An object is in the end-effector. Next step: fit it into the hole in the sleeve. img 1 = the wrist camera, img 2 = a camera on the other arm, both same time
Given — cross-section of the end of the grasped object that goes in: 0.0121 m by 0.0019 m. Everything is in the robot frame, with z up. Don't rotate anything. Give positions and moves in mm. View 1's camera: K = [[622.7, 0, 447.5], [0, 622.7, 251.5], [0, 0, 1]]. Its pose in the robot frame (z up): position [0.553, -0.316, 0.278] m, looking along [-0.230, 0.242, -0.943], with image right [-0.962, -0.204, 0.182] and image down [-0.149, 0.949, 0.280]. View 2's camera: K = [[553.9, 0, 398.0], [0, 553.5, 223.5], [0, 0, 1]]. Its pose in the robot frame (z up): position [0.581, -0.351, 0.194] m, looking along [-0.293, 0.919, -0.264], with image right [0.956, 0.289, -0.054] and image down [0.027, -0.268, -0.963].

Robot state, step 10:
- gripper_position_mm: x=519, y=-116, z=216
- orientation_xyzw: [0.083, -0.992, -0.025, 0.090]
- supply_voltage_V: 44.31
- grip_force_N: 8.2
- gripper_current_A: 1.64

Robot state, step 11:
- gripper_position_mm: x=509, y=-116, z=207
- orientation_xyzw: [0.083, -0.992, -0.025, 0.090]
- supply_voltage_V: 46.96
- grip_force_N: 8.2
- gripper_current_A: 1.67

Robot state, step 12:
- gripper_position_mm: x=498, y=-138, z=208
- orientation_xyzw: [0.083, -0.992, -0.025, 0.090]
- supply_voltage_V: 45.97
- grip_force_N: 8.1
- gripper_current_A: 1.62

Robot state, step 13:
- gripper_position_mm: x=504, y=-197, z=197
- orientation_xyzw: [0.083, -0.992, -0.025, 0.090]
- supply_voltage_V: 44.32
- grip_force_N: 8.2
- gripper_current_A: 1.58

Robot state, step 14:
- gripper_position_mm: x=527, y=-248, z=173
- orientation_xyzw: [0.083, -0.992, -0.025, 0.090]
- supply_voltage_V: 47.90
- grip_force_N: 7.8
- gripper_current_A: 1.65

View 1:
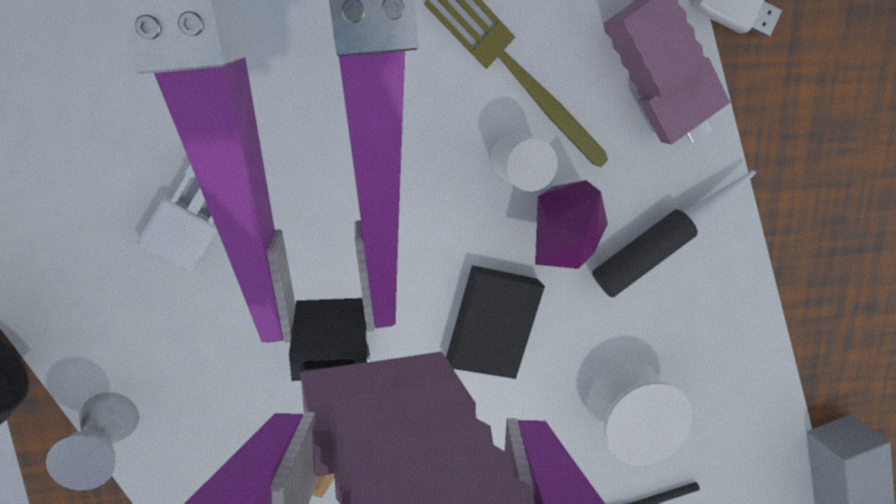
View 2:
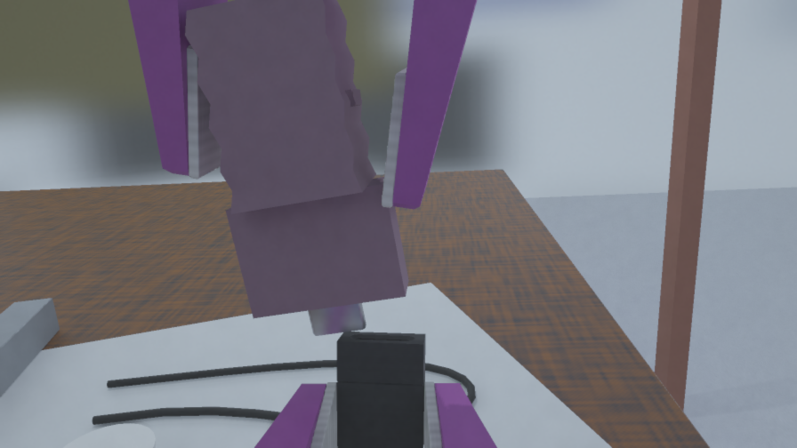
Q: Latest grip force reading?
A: 7.8 N
